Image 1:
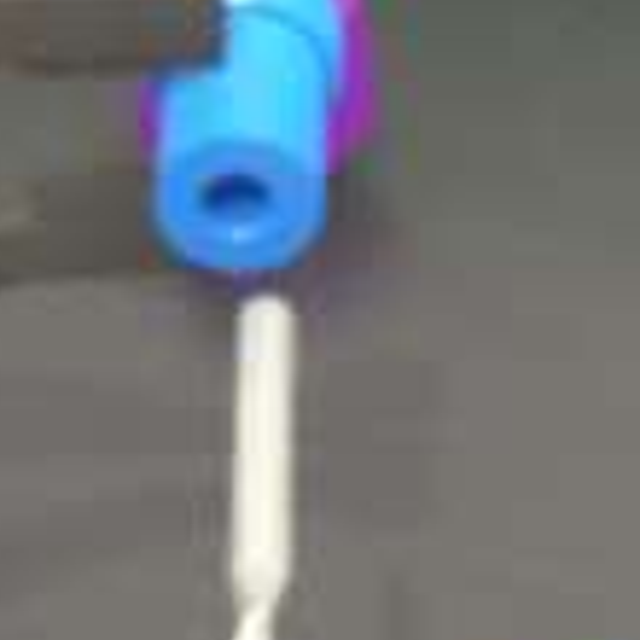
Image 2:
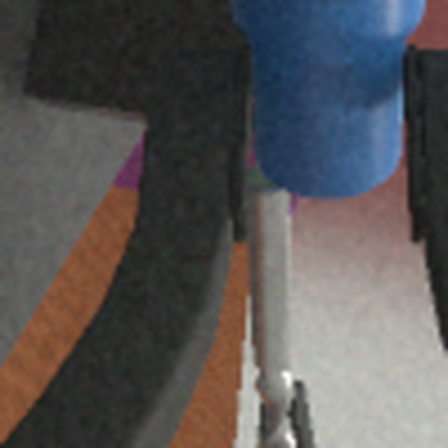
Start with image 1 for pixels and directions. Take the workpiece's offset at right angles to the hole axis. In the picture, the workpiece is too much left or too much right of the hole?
Too much right
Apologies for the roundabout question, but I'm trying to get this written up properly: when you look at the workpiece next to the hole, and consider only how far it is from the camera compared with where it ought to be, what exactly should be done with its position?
Move it closer to the camera
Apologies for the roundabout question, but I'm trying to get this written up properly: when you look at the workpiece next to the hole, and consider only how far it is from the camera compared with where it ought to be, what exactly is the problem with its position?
It's too far from the camera
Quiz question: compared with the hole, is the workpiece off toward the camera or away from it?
Away from it
